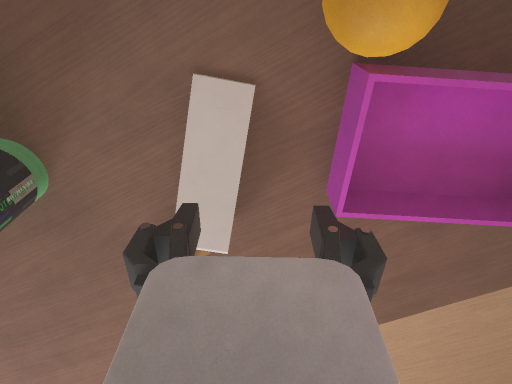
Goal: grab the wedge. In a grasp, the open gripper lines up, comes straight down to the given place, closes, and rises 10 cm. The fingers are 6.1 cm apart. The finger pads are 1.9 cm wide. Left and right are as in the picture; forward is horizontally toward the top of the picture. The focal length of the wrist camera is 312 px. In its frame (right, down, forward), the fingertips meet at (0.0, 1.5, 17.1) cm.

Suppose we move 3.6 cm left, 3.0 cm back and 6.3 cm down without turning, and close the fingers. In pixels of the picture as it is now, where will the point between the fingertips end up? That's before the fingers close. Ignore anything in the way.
(209, 202)

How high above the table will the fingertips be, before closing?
1.9 cm

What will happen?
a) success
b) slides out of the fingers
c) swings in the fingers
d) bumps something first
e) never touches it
a

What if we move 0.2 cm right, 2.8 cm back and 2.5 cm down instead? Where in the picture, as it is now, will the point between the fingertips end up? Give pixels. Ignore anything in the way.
(259, 231)

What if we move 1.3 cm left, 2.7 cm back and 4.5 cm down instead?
(237, 212)

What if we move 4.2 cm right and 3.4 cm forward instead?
(340, 163)

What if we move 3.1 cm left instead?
(199, 218)

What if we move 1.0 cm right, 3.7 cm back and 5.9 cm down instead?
(269, 212)

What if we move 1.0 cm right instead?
(274, 219)

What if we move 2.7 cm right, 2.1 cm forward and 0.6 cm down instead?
(305, 180)

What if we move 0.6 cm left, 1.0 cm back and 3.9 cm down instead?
(247, 196)
